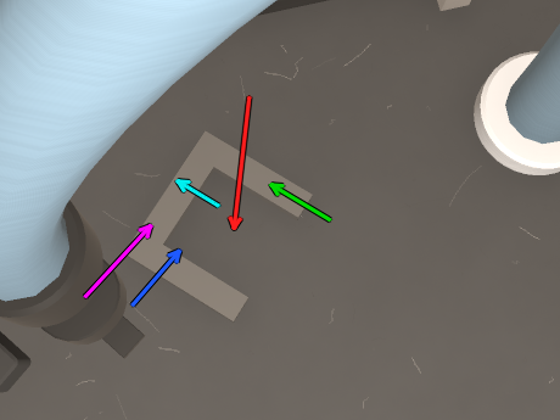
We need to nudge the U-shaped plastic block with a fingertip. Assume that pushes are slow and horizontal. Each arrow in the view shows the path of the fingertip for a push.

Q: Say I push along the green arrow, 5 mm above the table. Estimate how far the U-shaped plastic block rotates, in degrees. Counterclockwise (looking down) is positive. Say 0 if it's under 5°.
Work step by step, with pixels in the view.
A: The push goes from [329, 219] to [271, 185].
In the view, it goes mostly left.
The center of mass is at [207, 218].
The push's line passes above the center of mass.
Pushing left, above the center of mass, turns it counterclockwise.
Answer: 16
